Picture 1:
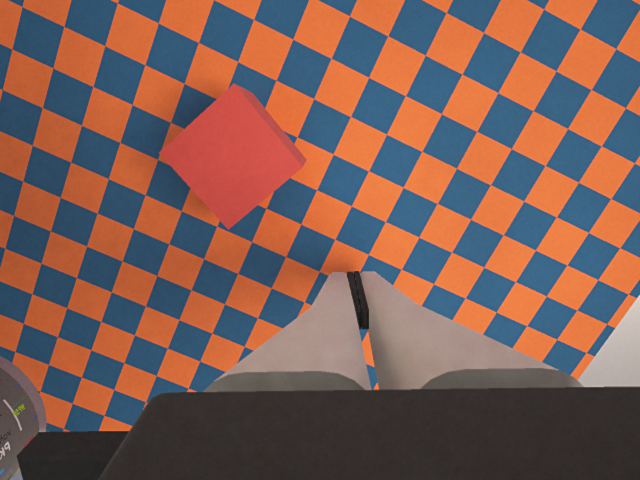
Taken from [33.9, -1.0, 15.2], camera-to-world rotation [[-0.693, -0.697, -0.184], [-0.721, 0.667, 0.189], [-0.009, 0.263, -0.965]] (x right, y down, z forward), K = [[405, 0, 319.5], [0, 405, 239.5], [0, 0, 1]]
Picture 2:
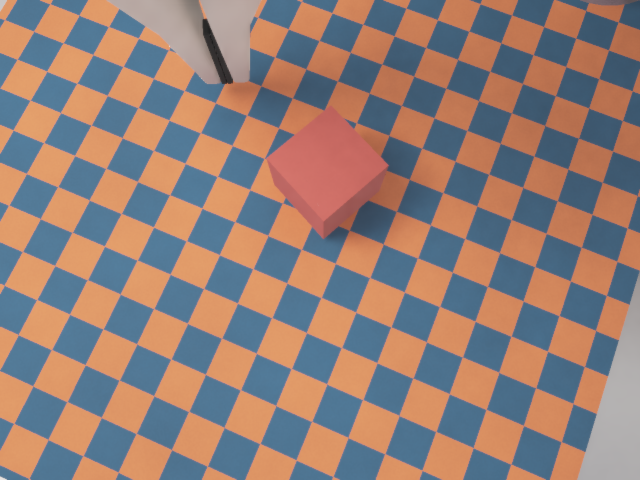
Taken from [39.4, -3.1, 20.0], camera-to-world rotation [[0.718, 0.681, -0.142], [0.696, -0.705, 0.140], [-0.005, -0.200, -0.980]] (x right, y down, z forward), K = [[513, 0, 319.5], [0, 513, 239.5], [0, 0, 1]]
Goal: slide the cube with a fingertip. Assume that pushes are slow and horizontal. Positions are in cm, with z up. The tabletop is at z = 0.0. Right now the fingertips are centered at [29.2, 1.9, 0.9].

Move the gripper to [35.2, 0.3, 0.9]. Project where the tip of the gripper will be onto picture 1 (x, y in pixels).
[267, 128]

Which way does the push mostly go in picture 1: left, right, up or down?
up

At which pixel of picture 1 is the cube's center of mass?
[241, 156]

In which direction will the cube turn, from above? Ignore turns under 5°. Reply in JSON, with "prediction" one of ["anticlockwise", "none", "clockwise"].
{"prediction": "anticlockwise"}

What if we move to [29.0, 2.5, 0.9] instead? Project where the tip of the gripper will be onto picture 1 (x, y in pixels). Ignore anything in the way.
[345, 291]

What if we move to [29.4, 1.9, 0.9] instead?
[349, 275]

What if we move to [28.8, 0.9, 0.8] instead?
[378, 267]

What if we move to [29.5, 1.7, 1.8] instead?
[354, 278]

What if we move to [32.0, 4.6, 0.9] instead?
[250, 273]
